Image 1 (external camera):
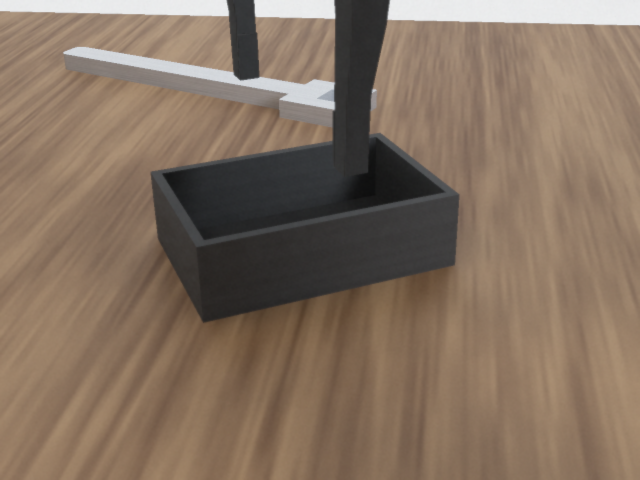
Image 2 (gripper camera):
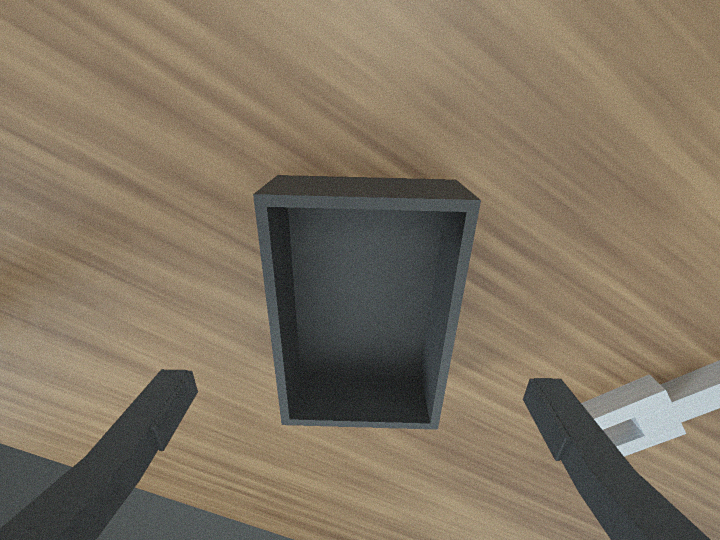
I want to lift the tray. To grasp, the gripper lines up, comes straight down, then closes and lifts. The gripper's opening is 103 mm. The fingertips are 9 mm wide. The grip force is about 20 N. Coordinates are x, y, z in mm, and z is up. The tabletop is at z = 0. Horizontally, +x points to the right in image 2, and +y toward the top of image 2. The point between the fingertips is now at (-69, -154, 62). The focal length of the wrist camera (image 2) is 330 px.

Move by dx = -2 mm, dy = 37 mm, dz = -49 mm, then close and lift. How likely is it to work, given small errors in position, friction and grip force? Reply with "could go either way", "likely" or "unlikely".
likely
